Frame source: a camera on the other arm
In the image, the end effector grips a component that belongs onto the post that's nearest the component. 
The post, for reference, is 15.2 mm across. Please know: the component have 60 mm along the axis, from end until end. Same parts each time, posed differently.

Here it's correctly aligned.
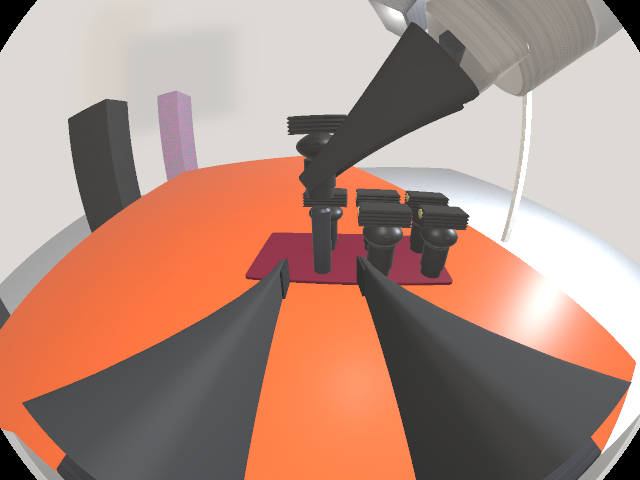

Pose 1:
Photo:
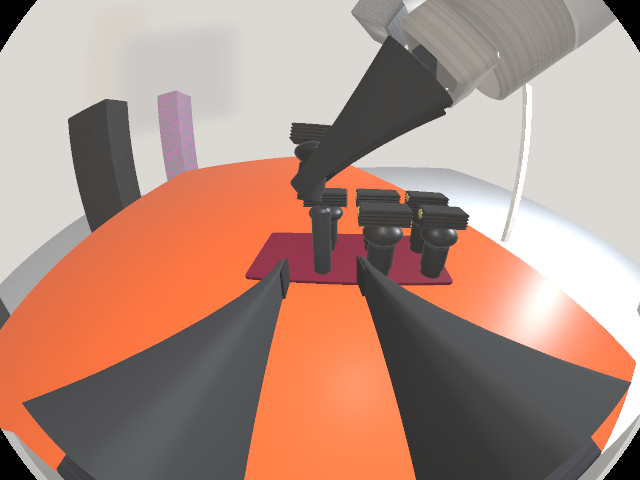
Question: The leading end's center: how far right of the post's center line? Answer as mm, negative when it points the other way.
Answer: -9.0
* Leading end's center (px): [308, 200]
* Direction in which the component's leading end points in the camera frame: [-0.13, 0.98, 0.15]
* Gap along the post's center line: 3.4 mm

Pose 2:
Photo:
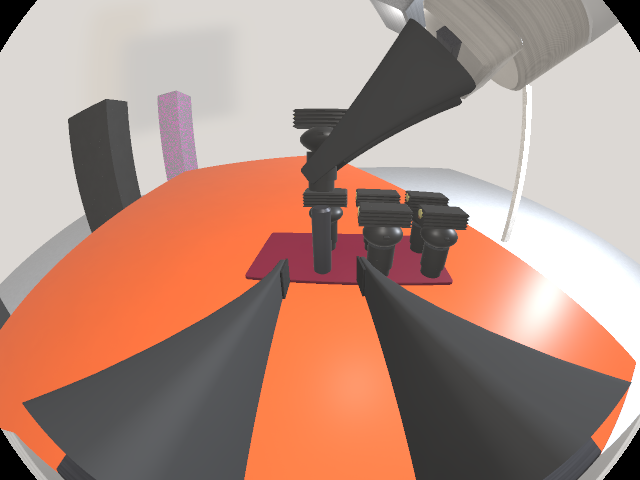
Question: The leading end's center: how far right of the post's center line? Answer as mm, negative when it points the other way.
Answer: 0.6
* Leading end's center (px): [321, 190]
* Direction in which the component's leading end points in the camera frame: [-0.02, 0.93, 0.36]
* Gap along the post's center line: 12.7 mm

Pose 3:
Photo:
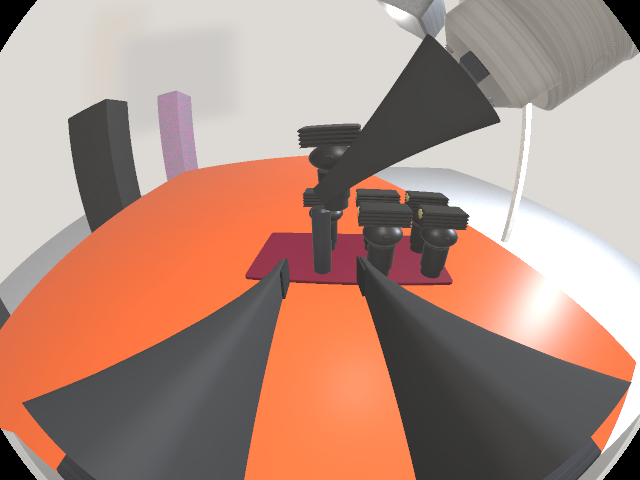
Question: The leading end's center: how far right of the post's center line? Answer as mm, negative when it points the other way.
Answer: 11.1
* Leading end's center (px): [335, 205]
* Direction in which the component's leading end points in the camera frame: [0.09, 0.83, 0.55]
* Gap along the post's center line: 1.3 mm
